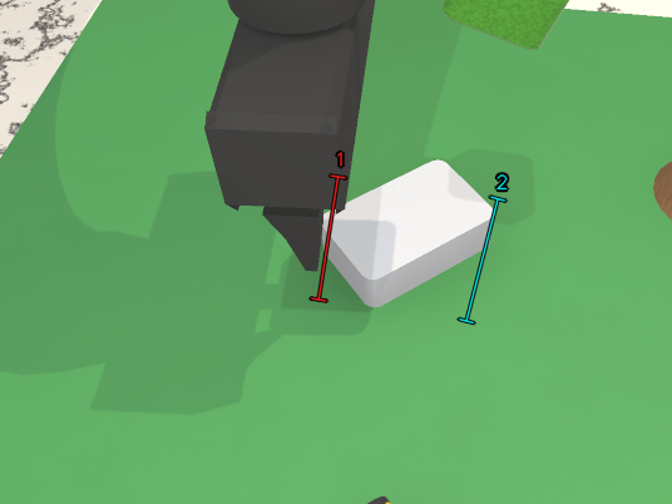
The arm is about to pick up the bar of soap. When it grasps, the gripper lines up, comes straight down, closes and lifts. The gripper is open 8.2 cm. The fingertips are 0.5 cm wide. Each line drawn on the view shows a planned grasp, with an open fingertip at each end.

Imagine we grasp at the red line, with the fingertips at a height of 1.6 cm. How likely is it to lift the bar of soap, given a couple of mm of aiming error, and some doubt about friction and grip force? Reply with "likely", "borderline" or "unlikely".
unlikely
